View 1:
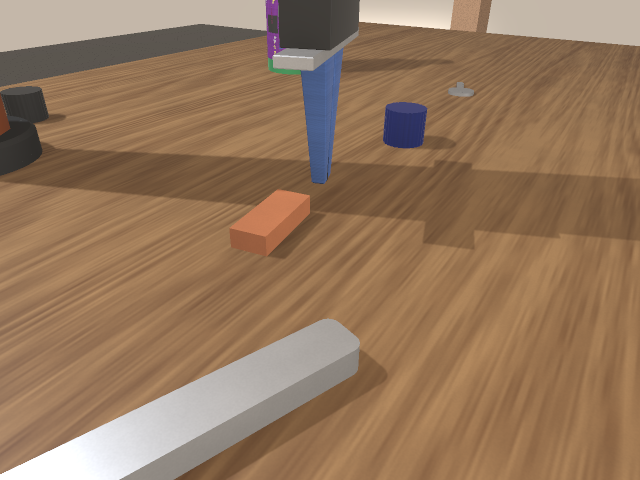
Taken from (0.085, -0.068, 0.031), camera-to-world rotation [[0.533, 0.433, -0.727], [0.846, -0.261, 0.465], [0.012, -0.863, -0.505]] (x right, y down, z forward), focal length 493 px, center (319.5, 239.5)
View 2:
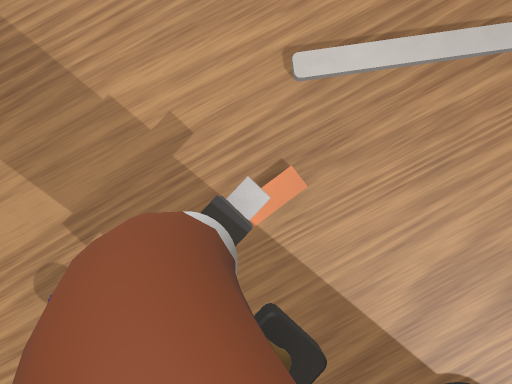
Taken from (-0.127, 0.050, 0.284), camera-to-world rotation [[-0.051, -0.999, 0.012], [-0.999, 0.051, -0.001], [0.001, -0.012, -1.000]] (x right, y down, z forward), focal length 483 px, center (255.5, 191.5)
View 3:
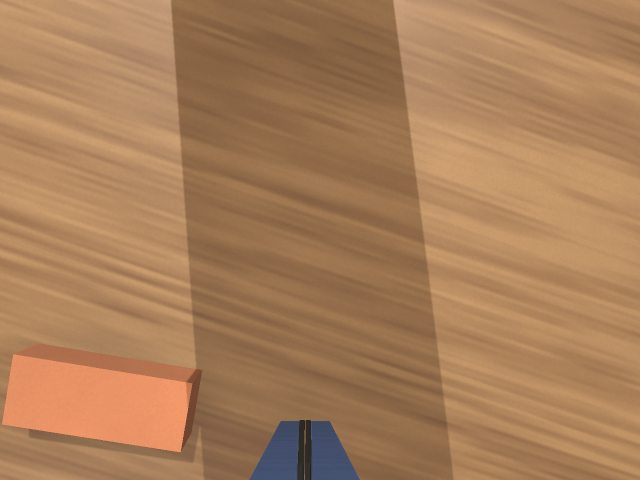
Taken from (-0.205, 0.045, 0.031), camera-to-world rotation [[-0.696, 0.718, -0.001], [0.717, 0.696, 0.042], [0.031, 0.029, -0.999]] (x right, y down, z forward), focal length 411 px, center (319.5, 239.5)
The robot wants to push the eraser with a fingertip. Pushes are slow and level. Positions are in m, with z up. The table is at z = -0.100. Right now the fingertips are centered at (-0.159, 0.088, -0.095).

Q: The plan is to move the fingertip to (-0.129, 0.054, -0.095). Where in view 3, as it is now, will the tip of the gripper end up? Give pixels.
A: (156, 428)

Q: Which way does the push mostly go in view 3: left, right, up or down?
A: left

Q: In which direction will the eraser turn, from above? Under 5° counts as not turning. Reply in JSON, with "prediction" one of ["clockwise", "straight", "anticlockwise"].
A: {"prediction": "clockwise"}
